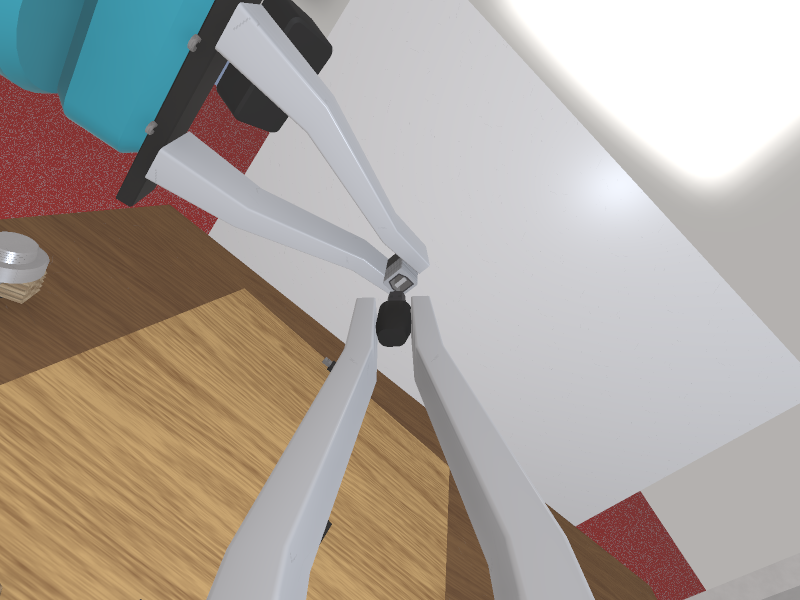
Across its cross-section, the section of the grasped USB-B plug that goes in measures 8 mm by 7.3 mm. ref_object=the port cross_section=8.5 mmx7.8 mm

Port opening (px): (400, 283)
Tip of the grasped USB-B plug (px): (396, 298)
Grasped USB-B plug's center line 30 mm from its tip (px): (392, 333)
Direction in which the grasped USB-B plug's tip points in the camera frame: [0.04, -0.44, 0.90]

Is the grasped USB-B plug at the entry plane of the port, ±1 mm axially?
No
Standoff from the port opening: 12.2 mm
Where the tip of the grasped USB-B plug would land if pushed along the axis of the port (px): (398, 284)

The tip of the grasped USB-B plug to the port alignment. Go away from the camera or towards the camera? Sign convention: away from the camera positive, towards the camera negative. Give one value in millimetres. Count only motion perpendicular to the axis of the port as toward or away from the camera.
-0.4

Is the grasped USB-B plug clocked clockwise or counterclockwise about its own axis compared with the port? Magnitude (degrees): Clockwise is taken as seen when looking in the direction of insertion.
Clockwise, 39°

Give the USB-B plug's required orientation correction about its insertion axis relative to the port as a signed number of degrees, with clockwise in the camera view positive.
-39°

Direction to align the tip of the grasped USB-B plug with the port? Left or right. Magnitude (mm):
Right, 0.7 mm

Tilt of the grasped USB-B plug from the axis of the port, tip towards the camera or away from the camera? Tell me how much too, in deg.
Away, 8°
